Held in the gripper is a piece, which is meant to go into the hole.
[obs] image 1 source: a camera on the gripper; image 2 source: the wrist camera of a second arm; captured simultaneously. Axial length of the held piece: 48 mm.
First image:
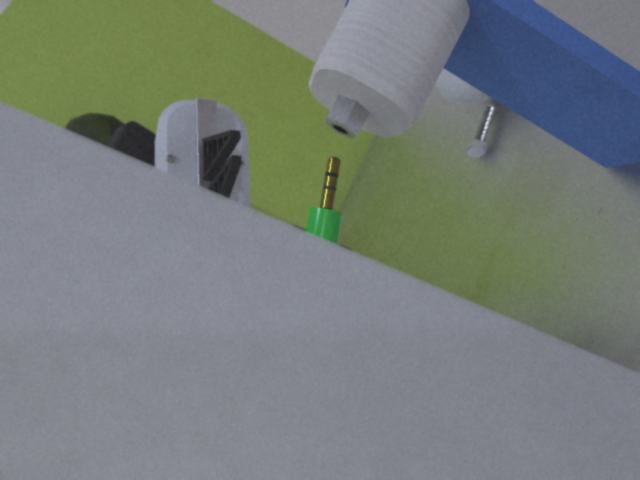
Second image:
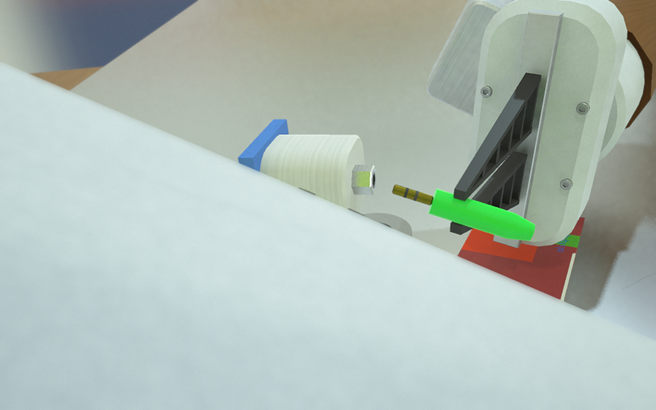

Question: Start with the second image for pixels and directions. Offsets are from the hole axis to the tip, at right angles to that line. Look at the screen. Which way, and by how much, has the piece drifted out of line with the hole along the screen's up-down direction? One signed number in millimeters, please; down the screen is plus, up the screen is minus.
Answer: +2.7 mm

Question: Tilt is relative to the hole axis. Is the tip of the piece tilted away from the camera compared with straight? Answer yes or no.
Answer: no

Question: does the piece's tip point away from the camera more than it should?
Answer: no

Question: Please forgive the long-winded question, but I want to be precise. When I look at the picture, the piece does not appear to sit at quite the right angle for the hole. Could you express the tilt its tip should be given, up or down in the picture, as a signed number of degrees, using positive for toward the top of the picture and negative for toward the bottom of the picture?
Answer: -15.9°
